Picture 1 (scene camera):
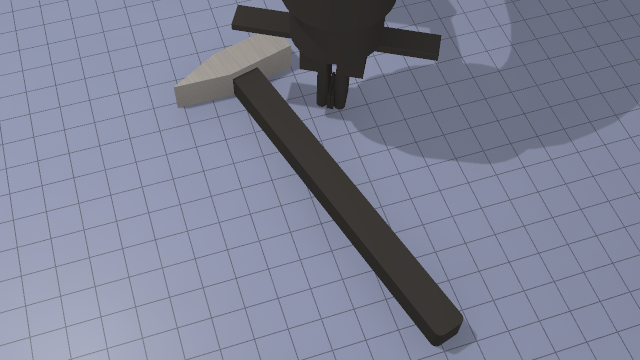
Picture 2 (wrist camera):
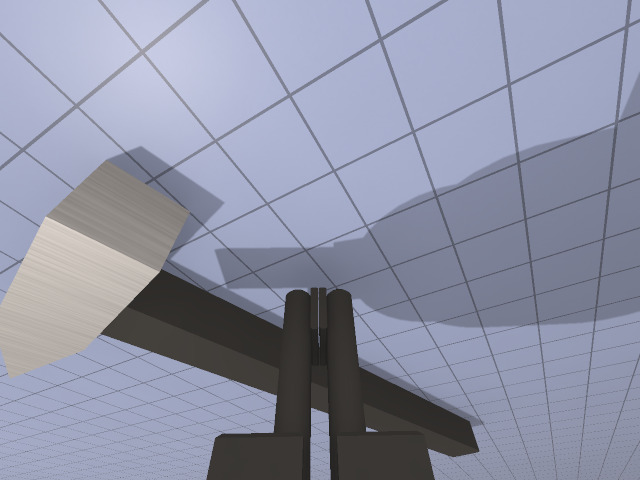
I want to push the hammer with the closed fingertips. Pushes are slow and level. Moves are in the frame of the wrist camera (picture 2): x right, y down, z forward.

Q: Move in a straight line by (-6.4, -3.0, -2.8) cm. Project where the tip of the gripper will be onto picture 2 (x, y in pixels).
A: (53, 210)

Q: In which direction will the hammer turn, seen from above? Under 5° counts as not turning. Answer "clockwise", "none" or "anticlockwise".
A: anticlockwise
